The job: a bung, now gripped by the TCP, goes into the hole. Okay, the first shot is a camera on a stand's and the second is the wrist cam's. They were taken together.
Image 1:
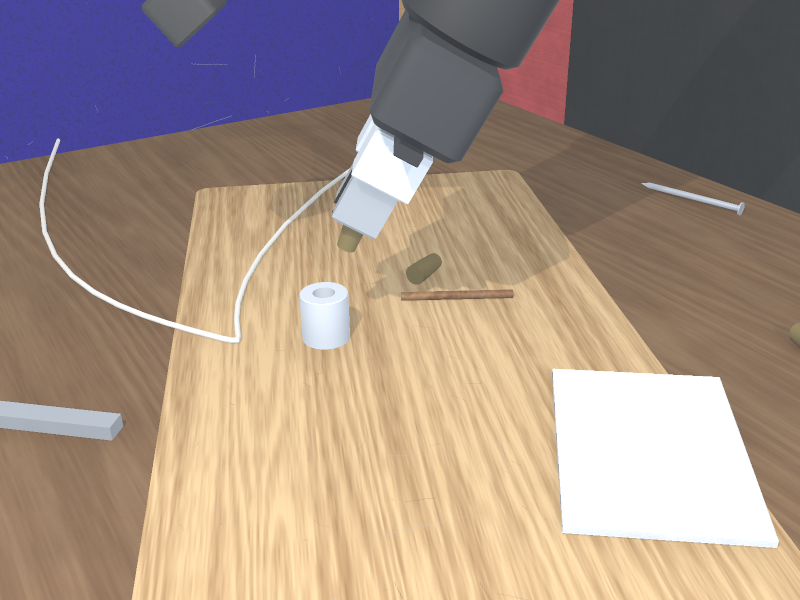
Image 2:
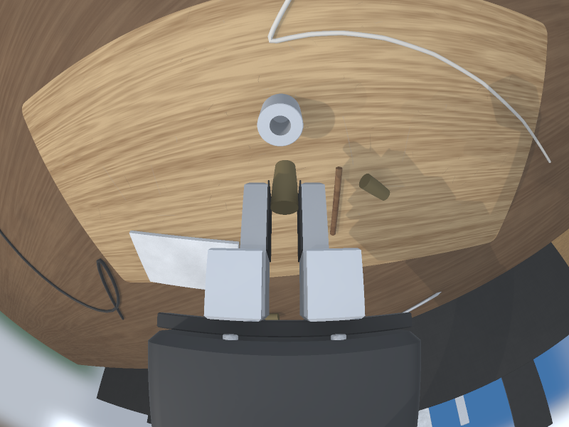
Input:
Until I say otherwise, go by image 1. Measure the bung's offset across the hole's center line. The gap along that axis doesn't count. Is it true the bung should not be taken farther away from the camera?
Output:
Yes

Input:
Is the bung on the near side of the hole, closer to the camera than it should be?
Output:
No

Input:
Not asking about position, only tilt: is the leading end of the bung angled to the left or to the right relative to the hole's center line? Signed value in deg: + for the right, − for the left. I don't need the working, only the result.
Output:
-22

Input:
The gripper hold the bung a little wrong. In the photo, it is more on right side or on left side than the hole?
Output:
Right side

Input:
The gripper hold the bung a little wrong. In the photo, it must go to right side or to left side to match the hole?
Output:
Left side
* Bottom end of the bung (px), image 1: (346, 247)
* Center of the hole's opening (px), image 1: (323, 292)
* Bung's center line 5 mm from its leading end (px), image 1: (349, 238)
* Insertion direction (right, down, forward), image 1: [0.01, 0.88, 0.47]
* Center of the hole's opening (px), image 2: (280, 125)
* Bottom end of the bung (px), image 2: (285, 166)
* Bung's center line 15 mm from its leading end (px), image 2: (284, 192)
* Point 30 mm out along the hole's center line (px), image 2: (279, 148)
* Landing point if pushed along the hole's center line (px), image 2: (285, 146)
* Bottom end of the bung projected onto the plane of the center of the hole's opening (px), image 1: (347, 290)
